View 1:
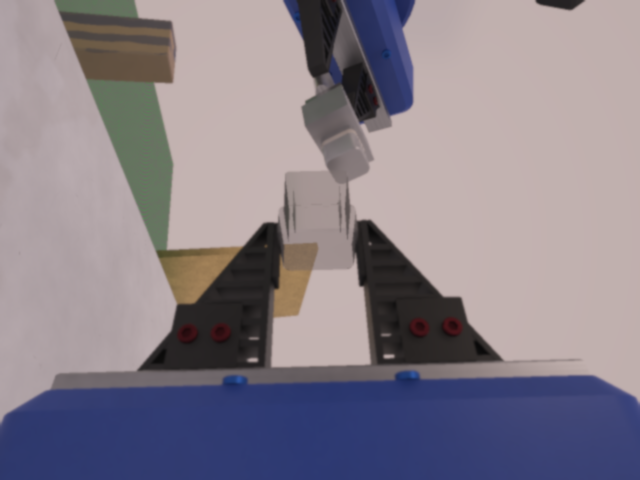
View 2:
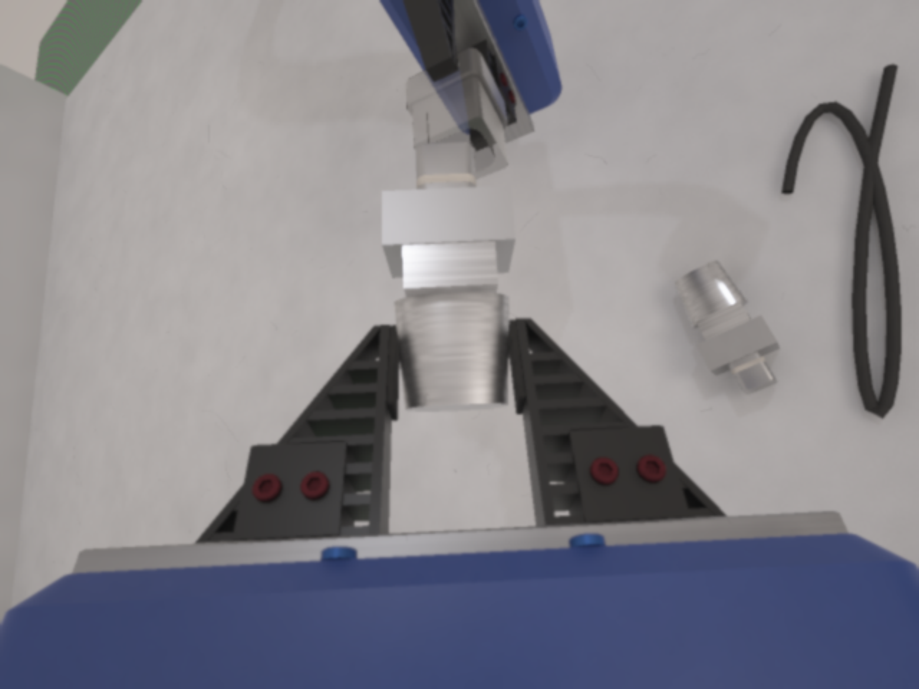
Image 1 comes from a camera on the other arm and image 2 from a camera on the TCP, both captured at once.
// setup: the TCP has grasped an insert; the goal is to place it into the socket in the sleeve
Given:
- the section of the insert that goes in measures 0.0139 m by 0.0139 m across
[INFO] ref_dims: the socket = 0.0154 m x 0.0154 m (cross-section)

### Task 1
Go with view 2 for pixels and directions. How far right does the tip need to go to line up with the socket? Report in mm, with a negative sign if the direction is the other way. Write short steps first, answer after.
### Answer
Tip at (445, 160), socket at (462, 156)
Gap along the axis ≈ 11.5 mm
Pushed straight in, it lands at (442, 126)
Its miss has a component of 17.1 px left
Scale that way ≈ 3.76 px/mm
Offset = 17.1 / 3.76 = 4.5 mm
Final answer: +4.5
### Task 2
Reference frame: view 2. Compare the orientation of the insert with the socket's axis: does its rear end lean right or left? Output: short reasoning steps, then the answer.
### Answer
Tip at (445, 160)
50 mm back along its center line: (454, 354)
If it were straight, that would be at (459, 343)
The difference has a component of 6.8 px left
At about 4.71 px/mm, that's 6.8 / 4.71 = 1.4 mm
Its rear end leans asin(1.4 / 50) = 2° that way, so its tip points right
Final answer: Left
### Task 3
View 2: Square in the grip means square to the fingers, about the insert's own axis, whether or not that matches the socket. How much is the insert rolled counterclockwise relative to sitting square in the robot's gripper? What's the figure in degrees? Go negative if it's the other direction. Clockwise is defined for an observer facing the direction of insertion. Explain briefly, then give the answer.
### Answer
Across its tip, its midline runs from (418, 161) to (471, 159)
Square in the fingers, that would run from (418, 161) to (471, 159)
So it's rolled about 0°
Final answer: 0
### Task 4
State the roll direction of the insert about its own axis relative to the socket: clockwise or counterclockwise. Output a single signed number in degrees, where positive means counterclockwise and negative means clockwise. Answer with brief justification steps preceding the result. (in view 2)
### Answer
Across its tip, its midline runs from (418, 161) to (471, 159)
Matched to the socket, that would run from (421, 168) to (469, 151)
So it's rolled about 25° clockwise
Final answer: -25
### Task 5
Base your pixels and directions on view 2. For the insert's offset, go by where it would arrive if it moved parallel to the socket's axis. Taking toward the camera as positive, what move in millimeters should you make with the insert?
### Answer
-10.8 mm
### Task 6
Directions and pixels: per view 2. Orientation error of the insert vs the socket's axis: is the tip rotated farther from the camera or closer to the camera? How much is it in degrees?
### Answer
8° closer
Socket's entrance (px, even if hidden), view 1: (316, 191)
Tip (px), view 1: (348, 167)
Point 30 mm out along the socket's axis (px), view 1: (315, 134)
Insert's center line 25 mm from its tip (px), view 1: (337, 127)
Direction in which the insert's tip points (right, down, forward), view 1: [0.14, 0.77, -0.62]
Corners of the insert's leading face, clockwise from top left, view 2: (416, 143), (472, 141), (471, 175), (420, 177)
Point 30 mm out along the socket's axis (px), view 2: (470, 246)
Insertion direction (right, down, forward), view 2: [-0.07, -0.90, 0.42]
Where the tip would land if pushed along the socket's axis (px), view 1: (350, 191)
